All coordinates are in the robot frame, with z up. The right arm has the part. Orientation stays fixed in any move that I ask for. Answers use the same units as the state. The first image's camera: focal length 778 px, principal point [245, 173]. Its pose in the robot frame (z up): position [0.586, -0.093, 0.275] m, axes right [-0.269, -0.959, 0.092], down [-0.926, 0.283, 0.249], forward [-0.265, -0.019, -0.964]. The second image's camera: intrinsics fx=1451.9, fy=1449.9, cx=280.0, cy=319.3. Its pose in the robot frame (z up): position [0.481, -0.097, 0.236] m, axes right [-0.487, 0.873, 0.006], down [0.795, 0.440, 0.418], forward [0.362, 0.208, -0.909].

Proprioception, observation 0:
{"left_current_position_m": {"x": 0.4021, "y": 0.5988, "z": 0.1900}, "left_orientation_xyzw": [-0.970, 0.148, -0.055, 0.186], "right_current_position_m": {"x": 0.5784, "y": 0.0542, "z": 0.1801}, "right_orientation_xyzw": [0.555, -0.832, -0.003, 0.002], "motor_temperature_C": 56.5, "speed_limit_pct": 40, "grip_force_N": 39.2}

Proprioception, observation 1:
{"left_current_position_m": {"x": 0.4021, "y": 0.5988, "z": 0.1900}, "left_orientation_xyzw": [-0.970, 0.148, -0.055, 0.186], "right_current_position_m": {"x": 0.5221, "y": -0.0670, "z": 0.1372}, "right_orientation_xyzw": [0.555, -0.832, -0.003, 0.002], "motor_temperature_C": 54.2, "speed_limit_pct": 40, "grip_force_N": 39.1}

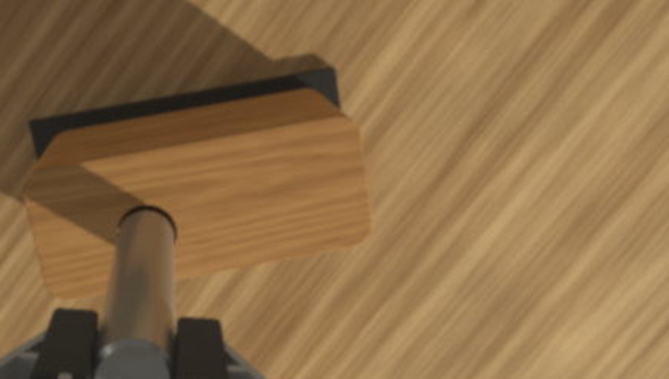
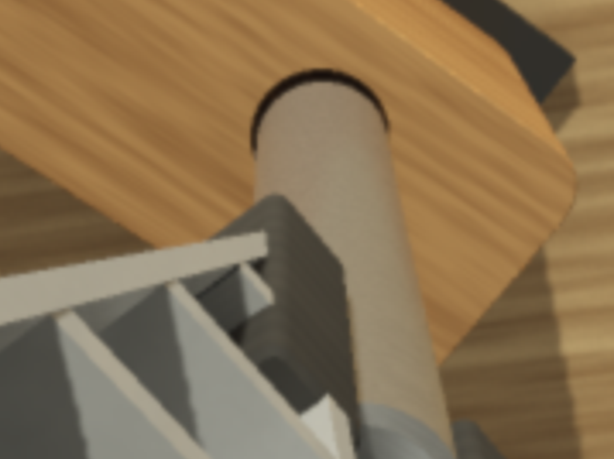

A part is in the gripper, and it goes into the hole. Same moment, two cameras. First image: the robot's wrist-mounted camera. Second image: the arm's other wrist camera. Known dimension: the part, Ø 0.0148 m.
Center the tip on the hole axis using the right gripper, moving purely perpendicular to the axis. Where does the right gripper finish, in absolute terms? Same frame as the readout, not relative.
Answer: {"x": 0.5221, "y": -0.0672, "z": 0.1372}

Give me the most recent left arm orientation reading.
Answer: [-0.970, 0.148, -0.055, 0.186]

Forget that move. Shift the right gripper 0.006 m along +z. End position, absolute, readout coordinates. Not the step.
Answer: {"x": 0.5221, "y": -0.0670, "z": 0.1432}
